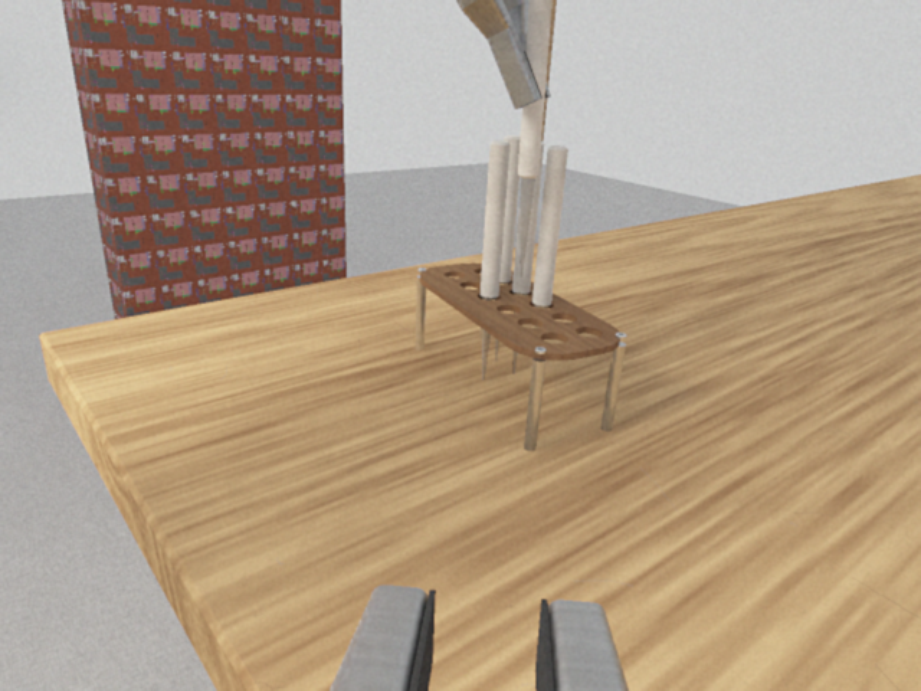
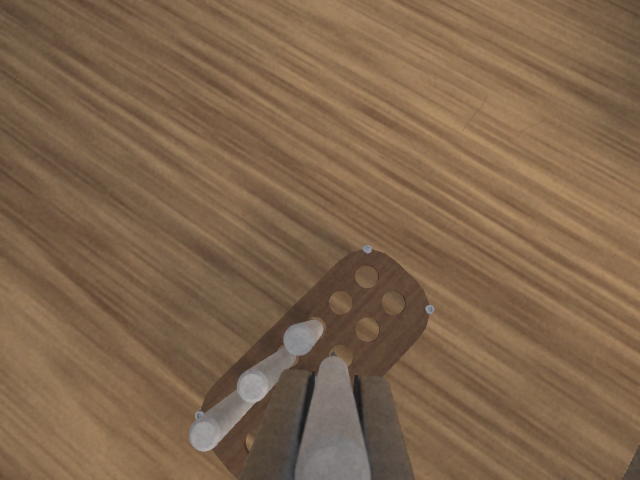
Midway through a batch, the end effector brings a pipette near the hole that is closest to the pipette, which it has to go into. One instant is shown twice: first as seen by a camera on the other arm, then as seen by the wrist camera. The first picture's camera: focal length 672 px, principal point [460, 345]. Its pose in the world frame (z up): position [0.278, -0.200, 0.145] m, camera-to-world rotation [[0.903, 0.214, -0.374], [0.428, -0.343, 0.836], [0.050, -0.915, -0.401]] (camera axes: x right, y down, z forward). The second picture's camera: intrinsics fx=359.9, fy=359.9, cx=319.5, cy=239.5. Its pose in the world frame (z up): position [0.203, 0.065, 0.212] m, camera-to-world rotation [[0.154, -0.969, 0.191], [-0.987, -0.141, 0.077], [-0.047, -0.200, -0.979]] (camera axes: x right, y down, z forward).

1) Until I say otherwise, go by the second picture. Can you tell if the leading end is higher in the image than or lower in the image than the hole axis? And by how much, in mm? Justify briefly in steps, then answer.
Leading end at [333, 352], hole at [340, 357]
Gap along the axis ≈ 14.4 mm
Pushed straight in, it lands at [333, 349]
Its miss has a component of 8.0 px up in the image
Scale that way ≈ 2.31 px/mm
Offset = 8.0 / 2.31 = 3.5 mm
Final answer: 3.5 mm higher
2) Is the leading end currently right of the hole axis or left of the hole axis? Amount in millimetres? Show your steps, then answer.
Leading end at [333, 352], hole at [340, 357]
Gap along the axis ≈ 14.4 mm
Pushed straight in, it lands at [333, 349]
Its miss has a component of 7.0 px left
Scale that way ≈ 2.22 px/mm
Offset = 7.0 / 2.22 = 3.2 mm
Final answer: 3.2 mm left
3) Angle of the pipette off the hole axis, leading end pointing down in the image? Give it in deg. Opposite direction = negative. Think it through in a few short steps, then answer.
Leading end at [333, 352]
50 mm back along its center line: [333, 375]
If it were straight, that would be at [331, 371]
The difference has a component of 3.3 px down in the image
At about 3.81 px/mm, that's 3.3 / 3.81 = 0.9 mm
Its tail end leans asin(0.9 / 50) = 1° that way, so its leading end points up in the image
Final answer: -1
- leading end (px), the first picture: [521, 276]
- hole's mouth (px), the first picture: [509, 309]
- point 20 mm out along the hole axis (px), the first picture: [512, 265]
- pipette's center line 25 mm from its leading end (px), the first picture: [525, 219]
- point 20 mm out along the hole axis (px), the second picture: [341, 363]
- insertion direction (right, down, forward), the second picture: [0.05, 0.20, 0.98]
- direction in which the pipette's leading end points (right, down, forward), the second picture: [0.04, 0.18, 0.98]
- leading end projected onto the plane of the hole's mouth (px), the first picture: [518, 308]
